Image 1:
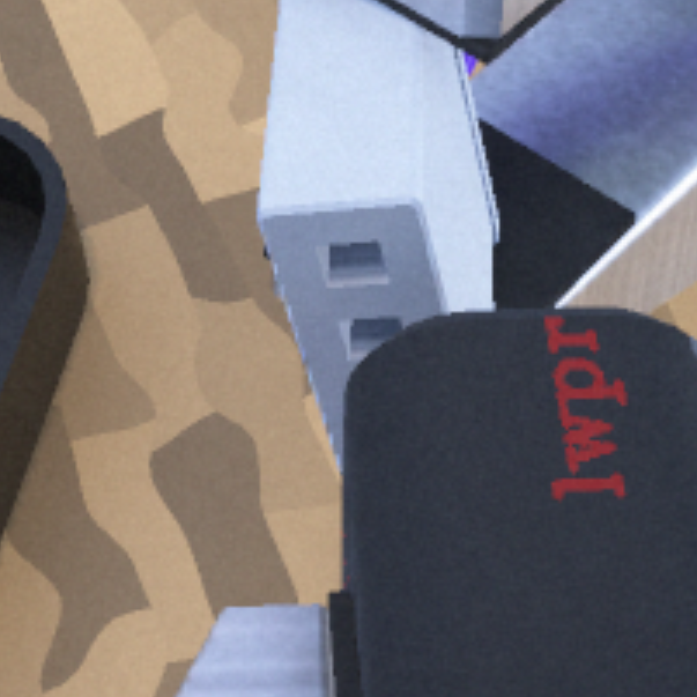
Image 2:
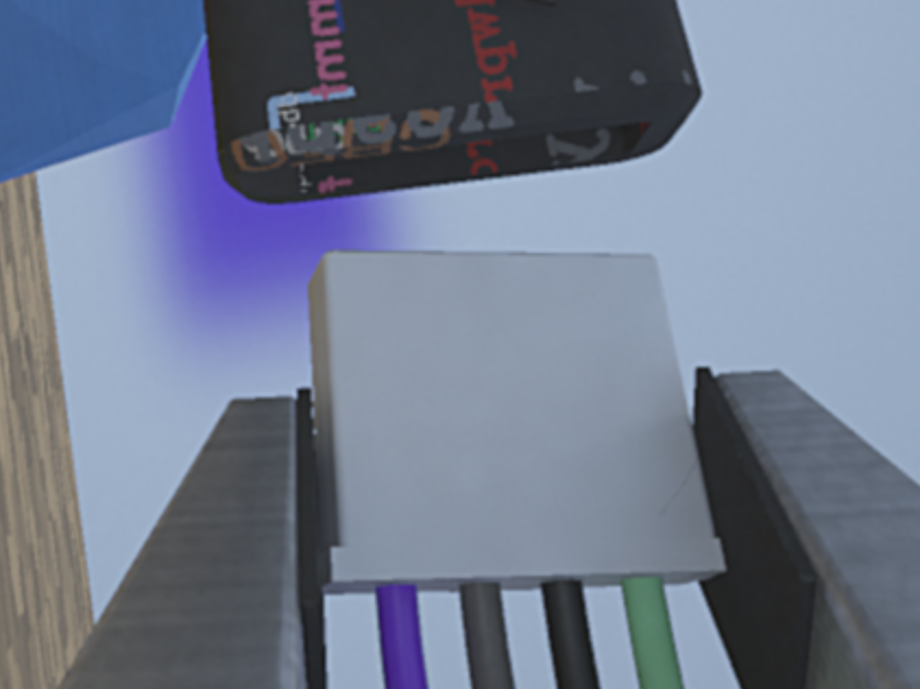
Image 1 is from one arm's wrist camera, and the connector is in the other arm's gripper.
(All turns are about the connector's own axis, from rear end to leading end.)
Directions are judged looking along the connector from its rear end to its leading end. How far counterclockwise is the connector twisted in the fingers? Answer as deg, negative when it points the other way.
-11
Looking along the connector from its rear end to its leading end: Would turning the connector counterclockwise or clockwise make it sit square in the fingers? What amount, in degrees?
11 degrees counterclockwise
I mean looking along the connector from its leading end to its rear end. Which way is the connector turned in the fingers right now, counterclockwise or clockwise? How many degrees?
11 degrees counterclockwise
